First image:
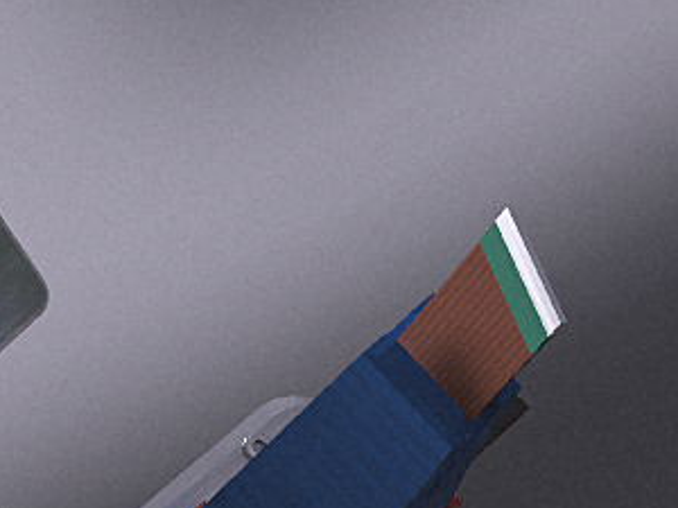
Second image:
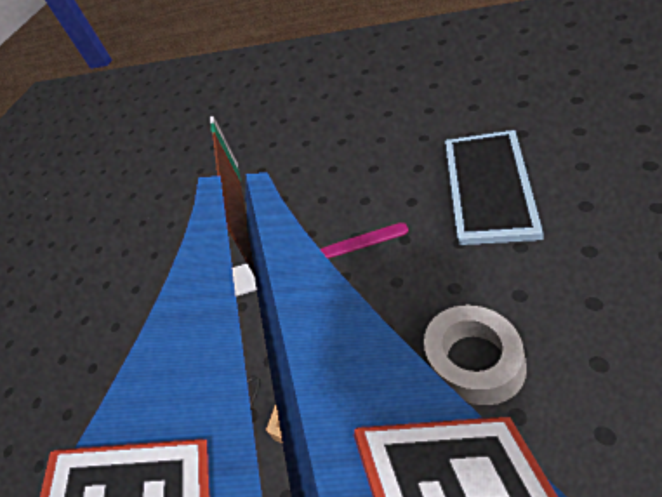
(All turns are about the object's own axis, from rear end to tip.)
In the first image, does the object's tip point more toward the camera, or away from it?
Toward
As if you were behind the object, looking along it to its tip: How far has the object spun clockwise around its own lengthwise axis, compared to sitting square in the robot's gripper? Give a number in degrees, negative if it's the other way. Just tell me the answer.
-21.6
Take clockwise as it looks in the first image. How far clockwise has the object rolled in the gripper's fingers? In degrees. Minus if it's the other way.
+21.6
